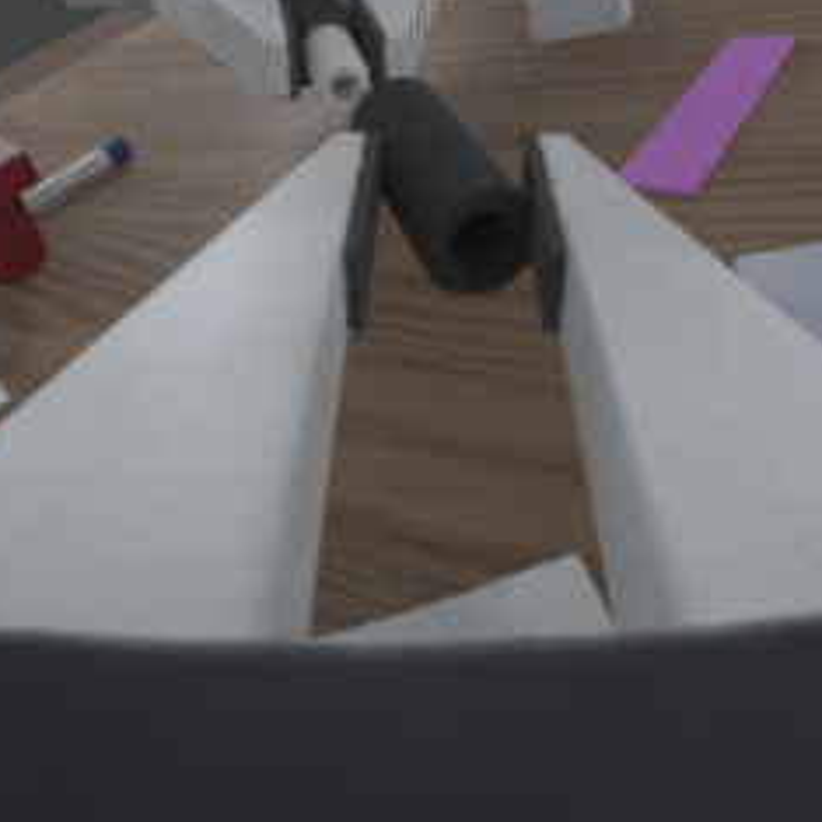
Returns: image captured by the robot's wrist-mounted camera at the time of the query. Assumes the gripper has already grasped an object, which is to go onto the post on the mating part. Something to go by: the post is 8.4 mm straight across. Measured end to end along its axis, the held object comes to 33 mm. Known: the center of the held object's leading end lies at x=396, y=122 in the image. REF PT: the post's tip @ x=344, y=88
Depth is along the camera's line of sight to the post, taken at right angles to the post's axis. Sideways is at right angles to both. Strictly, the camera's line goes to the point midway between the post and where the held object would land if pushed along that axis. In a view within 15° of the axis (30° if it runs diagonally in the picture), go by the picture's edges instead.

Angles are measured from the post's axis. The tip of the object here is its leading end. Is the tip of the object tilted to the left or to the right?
The tip is tilted to the left.
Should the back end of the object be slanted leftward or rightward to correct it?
It should be slanted leftward.
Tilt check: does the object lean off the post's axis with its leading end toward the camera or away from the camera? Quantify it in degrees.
Toward, 5°
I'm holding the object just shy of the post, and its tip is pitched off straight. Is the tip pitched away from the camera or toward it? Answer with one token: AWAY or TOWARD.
TOWARD
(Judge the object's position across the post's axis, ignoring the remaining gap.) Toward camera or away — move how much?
7 mm toward the camera.
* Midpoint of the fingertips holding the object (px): x=451, y=166
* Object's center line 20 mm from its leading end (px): x=443, y=188
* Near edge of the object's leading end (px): x=378, y=82
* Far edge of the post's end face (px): x=353, y=107
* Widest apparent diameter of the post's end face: 45 px
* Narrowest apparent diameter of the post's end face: 42 px
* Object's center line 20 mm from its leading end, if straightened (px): x=428, y=181
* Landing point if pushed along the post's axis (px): x=393, y=116
